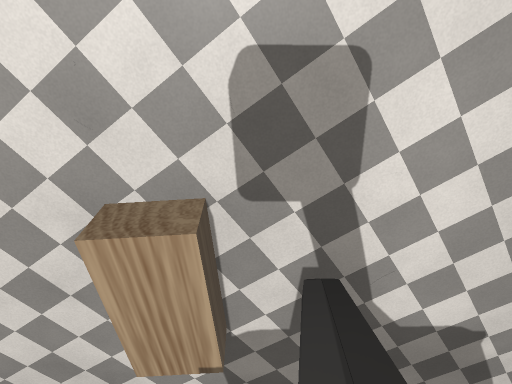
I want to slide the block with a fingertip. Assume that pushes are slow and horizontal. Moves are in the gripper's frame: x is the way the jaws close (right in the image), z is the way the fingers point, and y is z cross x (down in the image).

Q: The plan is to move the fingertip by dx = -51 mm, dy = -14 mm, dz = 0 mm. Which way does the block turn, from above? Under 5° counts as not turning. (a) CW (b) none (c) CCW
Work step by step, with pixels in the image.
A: The push goes from (319, 286) to (174, 258).
In the image, it goes mostly left.
The center of mass is at (168, 294).
The push's line passes above the center of mass.
Pushing left, above the center of mass, turns it counterclockwise.
Answer: c
